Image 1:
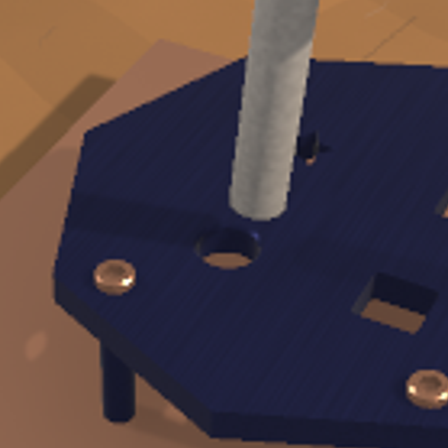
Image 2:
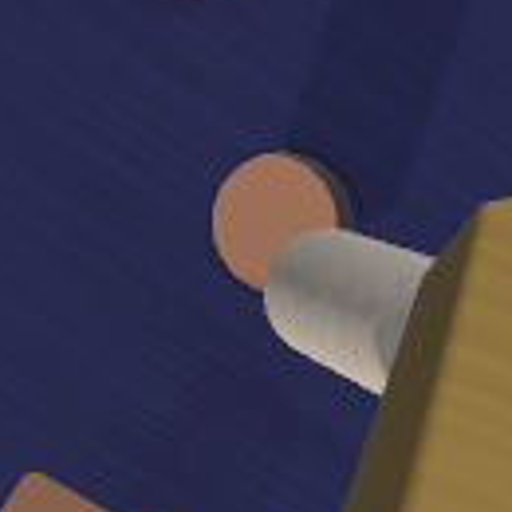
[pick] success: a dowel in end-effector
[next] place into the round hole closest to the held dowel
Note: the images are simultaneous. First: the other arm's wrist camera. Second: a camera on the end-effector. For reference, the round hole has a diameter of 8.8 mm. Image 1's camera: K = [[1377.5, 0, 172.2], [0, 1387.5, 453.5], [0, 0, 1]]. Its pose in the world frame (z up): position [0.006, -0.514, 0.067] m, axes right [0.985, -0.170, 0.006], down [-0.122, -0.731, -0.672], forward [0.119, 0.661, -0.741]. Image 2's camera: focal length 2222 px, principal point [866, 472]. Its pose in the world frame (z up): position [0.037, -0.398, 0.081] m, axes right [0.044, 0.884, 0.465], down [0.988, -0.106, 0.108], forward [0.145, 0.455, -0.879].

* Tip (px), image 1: [257, 201]
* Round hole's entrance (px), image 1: [227, 245]
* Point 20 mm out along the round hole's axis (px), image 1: [233, 124]
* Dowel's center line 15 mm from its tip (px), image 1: [271, 108]
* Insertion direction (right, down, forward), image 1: [-0.01, 0.67, 0.74]
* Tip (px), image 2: [330, 293]
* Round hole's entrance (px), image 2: [286, 224]
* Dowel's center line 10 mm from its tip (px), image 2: [375, 312]
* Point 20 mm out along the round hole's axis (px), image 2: [374, 228]
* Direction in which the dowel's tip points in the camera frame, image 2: [-0.46, -0.18, 0.87]
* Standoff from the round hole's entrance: 6 mm
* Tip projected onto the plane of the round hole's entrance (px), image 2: [303, 289]
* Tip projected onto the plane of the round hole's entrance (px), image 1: [255, 238]
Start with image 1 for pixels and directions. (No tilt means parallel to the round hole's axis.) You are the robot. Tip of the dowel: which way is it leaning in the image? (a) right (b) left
b
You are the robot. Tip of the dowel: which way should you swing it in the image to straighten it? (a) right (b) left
a
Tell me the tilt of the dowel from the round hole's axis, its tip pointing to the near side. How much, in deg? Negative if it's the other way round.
1
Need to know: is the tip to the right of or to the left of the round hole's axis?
Right
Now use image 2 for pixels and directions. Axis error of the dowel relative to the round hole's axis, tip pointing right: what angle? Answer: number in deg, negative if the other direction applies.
0
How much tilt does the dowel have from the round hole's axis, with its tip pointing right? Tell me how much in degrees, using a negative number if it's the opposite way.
0
